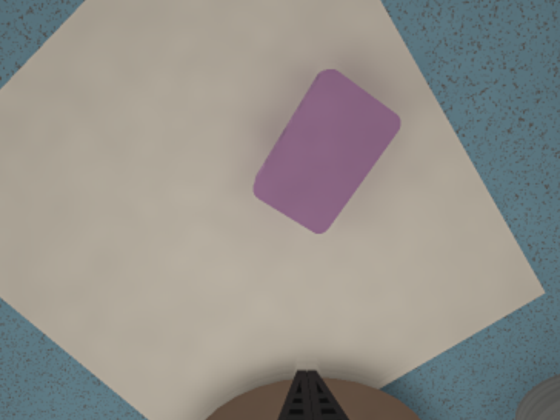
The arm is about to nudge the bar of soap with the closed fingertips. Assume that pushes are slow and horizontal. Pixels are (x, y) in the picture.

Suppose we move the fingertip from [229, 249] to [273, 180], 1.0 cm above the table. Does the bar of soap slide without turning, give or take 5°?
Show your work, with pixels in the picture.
In the picture, it goes mostly up.
The center of mass is at [322, 154].
The push's line passes left of the center of mass.
Pushing up, left of the center of mass, turns it clockwise.
Answer: No
